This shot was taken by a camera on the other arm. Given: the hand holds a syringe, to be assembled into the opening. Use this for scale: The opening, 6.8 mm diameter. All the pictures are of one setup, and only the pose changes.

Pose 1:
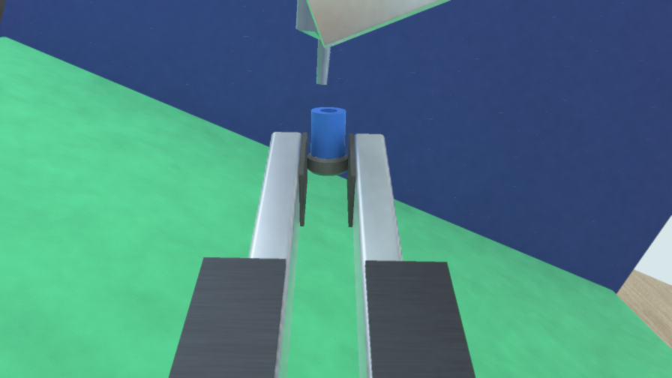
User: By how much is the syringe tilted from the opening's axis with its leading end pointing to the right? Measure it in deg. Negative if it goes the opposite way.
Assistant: -3.3
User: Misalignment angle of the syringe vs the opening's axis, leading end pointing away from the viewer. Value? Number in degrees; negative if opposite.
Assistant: -0.2
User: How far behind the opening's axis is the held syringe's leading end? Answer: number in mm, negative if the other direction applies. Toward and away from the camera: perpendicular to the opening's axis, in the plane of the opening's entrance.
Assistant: 2

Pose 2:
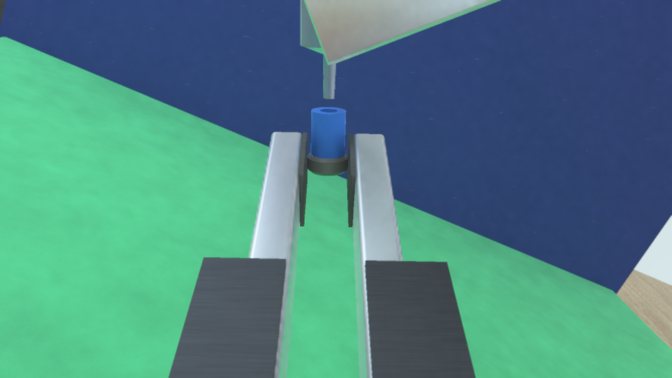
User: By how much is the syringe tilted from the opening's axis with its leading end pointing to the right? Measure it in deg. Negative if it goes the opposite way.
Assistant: 0.0
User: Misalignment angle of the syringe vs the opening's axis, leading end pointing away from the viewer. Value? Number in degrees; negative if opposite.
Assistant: 0.0
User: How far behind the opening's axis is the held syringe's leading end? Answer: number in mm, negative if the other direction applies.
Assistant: 0

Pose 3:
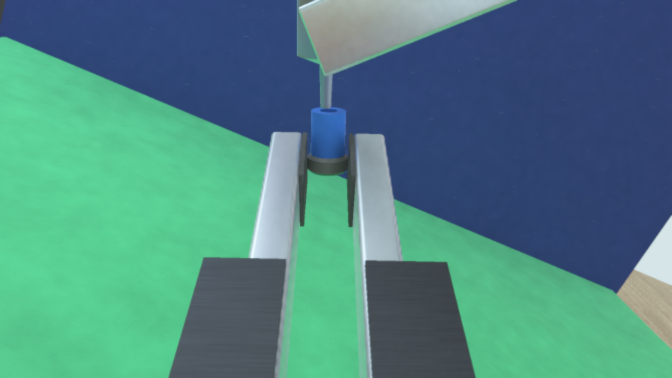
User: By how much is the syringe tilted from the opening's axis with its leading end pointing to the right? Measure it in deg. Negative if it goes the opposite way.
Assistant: 0.1
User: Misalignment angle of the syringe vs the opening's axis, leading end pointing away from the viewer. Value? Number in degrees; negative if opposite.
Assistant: 0.9
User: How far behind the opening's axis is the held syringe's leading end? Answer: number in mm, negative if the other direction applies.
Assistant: 0

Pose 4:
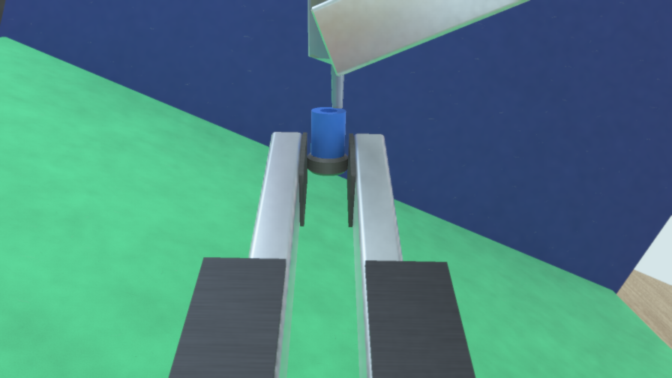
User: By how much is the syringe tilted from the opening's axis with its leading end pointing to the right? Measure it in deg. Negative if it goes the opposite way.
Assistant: 1.1
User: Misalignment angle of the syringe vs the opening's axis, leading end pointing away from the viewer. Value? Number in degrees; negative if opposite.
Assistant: 0.0
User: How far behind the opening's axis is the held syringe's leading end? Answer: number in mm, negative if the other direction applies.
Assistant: 0
